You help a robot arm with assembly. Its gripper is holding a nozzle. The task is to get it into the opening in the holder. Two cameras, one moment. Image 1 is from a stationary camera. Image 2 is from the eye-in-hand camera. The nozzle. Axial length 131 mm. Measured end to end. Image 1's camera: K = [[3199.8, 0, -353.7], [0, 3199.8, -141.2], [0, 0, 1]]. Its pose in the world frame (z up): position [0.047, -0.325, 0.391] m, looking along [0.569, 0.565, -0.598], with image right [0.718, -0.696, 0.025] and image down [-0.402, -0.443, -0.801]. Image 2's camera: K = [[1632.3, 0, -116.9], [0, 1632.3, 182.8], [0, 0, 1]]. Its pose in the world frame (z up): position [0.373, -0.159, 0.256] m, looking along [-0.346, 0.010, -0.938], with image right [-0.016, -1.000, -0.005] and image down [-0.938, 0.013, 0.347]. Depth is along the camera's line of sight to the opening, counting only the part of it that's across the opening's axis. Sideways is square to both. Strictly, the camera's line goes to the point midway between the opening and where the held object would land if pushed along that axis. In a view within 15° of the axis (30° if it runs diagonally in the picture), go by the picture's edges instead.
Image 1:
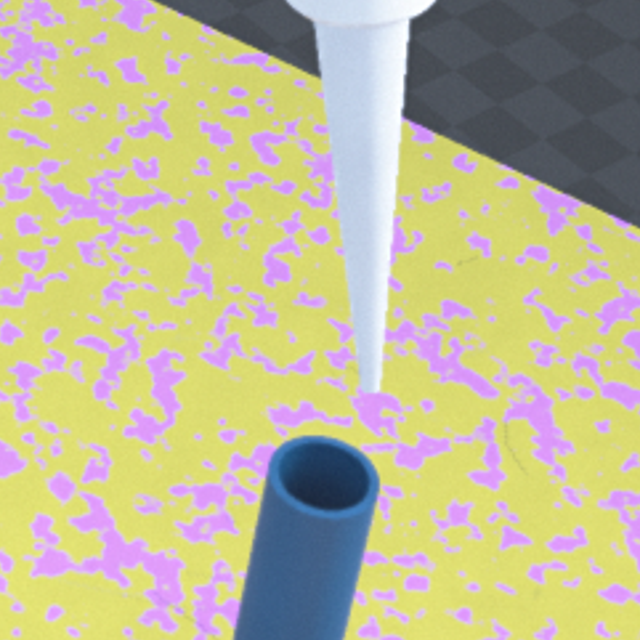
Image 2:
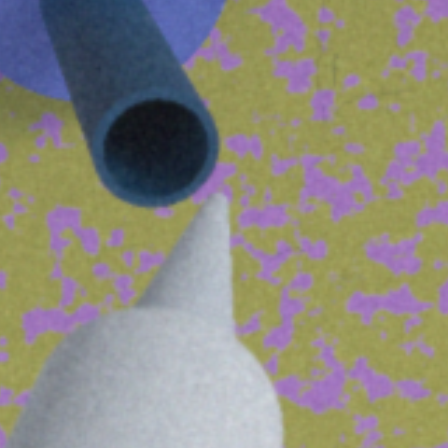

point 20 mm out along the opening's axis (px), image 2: [185, 213]
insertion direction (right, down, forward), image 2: [0.00, -0.35, 0.94]
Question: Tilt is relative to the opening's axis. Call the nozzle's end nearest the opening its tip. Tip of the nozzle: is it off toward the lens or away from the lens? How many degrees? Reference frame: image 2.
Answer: Away from the lens, 10.7°
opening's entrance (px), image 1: [323, 476]
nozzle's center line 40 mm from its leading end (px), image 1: [363, 105]
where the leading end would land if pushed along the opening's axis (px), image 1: [347, 489]
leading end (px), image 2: [216, 203]
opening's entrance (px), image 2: [155, 148]
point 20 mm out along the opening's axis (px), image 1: [348, 366]
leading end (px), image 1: [370, 388]
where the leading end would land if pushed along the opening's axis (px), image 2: [185, 144]
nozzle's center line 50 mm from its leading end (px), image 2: [162, 396]
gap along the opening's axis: 0.018 m
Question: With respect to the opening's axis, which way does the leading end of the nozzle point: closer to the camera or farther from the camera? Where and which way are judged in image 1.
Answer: closer
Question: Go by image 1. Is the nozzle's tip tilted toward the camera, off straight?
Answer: Yes.
